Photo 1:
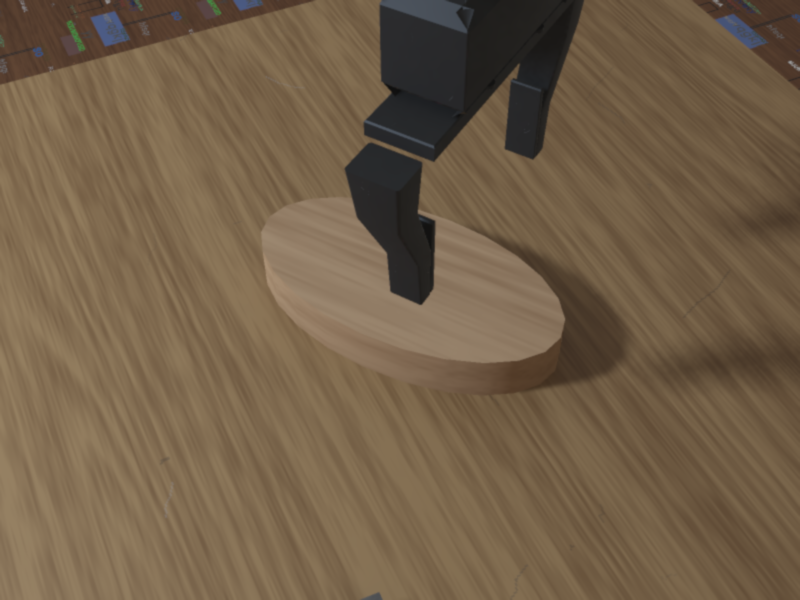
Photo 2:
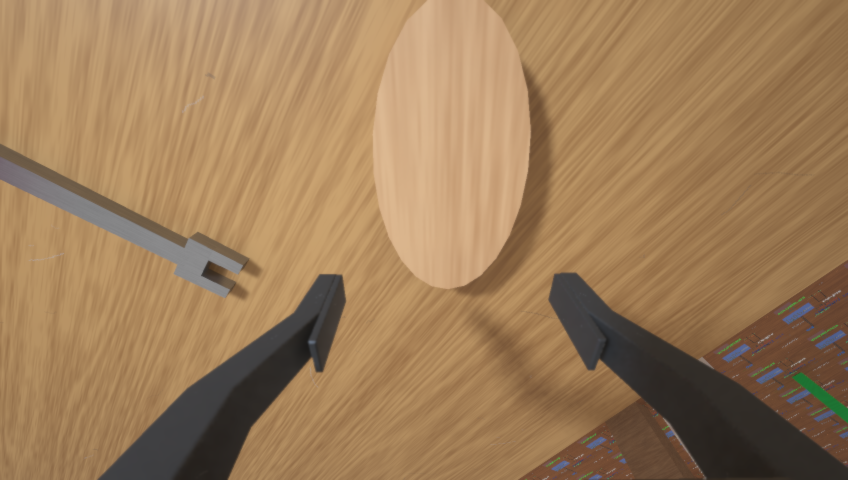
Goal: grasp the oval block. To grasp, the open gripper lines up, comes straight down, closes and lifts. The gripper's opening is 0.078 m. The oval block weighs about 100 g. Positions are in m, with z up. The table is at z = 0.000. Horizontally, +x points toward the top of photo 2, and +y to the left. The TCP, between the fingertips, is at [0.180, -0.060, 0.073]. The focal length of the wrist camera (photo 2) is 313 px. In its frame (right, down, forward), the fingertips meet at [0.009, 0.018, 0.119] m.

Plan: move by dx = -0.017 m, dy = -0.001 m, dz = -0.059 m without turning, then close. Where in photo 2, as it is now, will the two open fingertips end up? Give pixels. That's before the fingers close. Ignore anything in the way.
[372, 249] and [508, 249]

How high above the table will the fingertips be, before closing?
0.014 m

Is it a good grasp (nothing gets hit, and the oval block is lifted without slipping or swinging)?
Yes.

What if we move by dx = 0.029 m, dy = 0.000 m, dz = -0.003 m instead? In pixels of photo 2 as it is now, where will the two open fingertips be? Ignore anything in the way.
[336, 212] and [562, 212]

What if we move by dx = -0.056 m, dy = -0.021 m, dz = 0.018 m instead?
[403, 424] and [592, 422]

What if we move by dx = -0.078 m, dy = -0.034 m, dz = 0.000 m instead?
[431, 415] and [588, 414]

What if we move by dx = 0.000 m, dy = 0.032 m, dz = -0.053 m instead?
[305, 227] and [454, 227]

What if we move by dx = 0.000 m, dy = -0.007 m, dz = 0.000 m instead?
[362, 288] and [568, 287]
